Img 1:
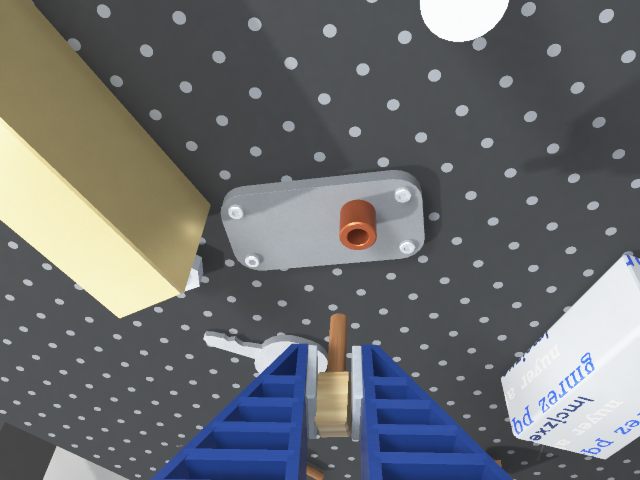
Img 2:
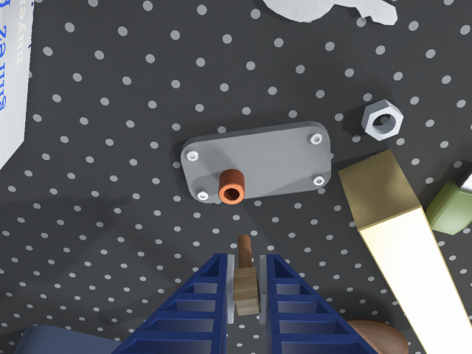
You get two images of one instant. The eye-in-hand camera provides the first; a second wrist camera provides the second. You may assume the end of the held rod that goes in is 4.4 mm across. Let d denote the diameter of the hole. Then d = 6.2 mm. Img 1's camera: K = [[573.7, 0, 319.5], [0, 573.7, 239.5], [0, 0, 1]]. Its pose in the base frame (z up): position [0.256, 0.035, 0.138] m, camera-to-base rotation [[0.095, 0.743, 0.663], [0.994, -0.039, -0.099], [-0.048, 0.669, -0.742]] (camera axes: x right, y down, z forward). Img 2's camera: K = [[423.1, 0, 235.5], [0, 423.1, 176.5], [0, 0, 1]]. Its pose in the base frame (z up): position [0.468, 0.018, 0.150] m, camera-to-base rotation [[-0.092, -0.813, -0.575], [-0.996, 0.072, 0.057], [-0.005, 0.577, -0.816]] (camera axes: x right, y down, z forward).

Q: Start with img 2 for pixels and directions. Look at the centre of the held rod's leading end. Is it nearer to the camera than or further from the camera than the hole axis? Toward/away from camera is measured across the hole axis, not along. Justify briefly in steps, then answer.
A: Img 2: tip at (243, 239), hole at (231, 194)
Img 1: tip at (339, 318), hole at (358, 237)
Let g be the gap along the axis, d the offset away from img 2's camera, and s the offset to the right in img 2
s ≈ 4.6 mm
In img 2 it looks 15.4 mm out along the axis: 0.61 g + 0.79 d - 0.02 s = 15.4
In img 1 it looks 20.4 mm out along the axis: 0.67 g - 0.75 d - 0.03 s = 20.4
Solving: g = 28.2 mm, d = -2.2 mm
Final answer: Nearer

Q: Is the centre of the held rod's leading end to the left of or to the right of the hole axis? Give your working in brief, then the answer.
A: Tip at (243, 239), hole at (231, 194)
Gap along the axis ≈ 28.3 mm
Pushed straight in, it lands at (243, 189)
Its miss has a component of 11.6 px to the right
Scale that way ≈ 2.5 px/mm
Offset = 11.6 / 2.5 = 4.6 mm
Final answer: Right
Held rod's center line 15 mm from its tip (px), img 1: (336, 370)
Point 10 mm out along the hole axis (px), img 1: (358, 261)
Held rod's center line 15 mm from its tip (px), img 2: (245, 270)
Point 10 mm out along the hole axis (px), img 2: (231, 210)
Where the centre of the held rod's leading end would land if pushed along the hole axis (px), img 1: (341, 242)

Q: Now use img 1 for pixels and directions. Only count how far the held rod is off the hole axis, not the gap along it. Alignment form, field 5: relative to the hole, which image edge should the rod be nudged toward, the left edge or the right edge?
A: Right edge

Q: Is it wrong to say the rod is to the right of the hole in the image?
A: Yes

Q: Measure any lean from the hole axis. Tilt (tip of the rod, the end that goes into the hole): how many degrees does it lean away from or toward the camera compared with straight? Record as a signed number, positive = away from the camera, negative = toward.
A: -4°

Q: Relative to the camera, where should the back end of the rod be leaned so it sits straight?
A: Toward the camera
